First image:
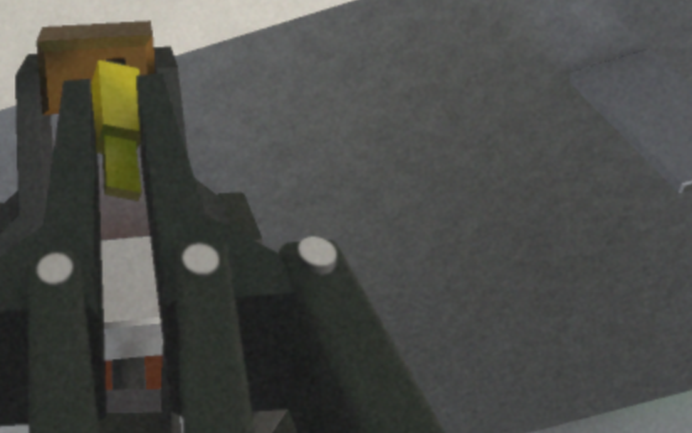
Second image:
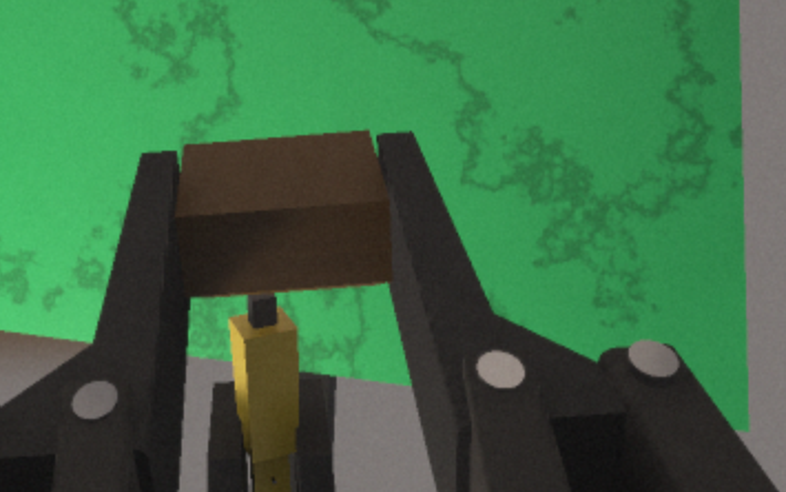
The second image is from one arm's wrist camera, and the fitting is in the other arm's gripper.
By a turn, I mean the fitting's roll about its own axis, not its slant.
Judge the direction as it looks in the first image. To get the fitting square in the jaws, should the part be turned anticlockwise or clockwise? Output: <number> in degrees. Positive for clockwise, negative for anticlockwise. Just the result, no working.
-19

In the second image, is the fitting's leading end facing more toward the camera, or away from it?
Toward

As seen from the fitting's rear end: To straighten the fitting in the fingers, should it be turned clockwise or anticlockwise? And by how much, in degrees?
19° anticlockwise
